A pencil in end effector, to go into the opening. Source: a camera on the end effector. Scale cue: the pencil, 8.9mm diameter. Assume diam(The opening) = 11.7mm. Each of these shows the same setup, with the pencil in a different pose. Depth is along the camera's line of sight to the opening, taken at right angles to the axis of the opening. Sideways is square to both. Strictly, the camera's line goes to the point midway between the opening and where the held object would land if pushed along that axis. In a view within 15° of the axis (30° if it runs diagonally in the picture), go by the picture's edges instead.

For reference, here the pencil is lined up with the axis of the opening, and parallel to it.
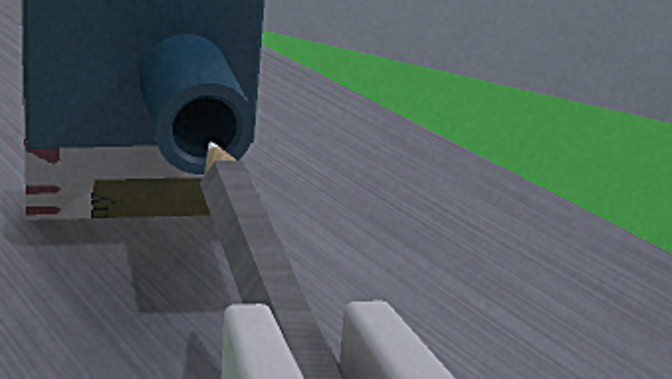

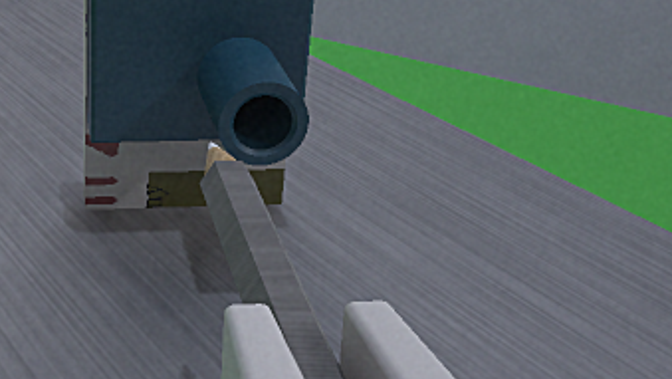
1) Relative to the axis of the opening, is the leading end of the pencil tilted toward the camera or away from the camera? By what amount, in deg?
0°
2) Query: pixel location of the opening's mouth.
[263, 124]

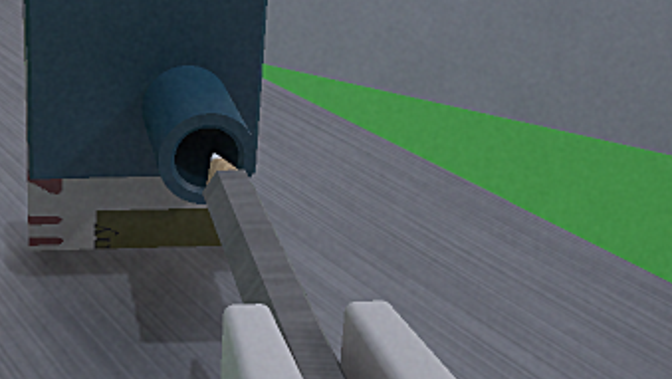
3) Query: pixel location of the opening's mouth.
[207, 159]

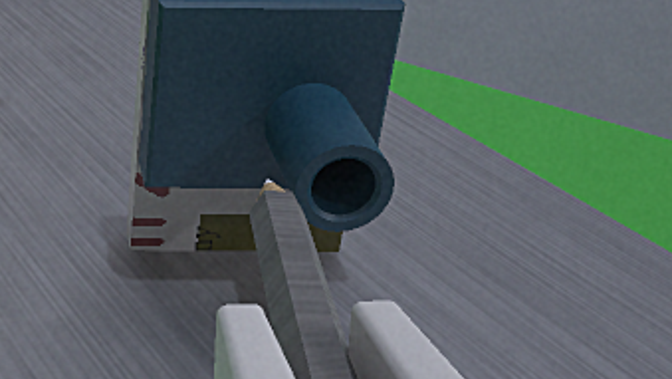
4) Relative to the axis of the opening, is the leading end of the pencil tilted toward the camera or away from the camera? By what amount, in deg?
away, 11°
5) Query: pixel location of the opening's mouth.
[344, 189]
